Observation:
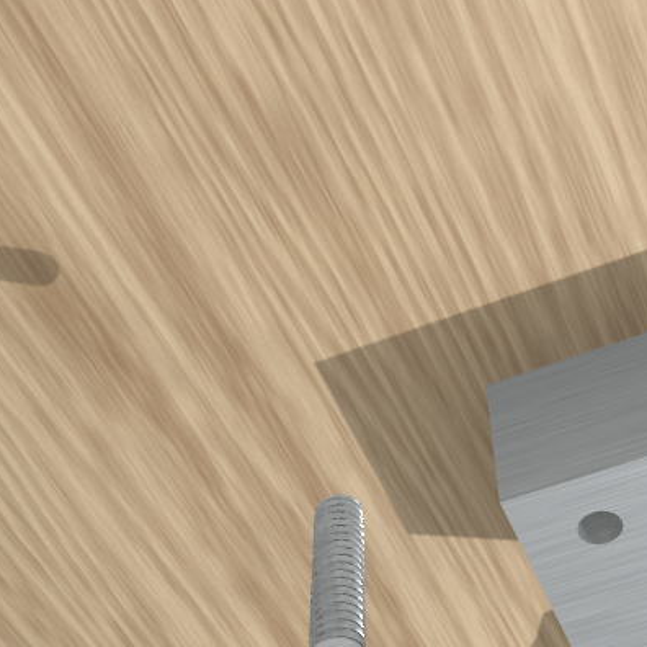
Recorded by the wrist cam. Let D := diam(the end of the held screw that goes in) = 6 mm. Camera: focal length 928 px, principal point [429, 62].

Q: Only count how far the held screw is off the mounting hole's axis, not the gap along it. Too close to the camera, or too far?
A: Too close.
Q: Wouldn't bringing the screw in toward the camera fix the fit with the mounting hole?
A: No
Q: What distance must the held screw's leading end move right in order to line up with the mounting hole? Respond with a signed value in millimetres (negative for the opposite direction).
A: 33.7
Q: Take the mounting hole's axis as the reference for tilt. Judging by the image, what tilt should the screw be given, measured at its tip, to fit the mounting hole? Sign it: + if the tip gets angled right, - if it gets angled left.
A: 3°
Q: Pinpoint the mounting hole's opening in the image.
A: [600, 527]
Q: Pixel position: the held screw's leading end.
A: [338, 511]
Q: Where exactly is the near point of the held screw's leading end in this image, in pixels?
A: [335, 493]
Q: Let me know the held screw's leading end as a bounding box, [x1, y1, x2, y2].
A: [314, 493, 362, 529]
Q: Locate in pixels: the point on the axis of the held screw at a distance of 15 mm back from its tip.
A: [337, 629]
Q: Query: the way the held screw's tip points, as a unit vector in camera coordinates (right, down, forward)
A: [-0.08, -0.38, 0.92]
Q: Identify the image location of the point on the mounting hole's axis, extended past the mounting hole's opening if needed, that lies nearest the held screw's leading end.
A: [620, 616]
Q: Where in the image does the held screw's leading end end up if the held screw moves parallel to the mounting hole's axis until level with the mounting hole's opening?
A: [345, 427]
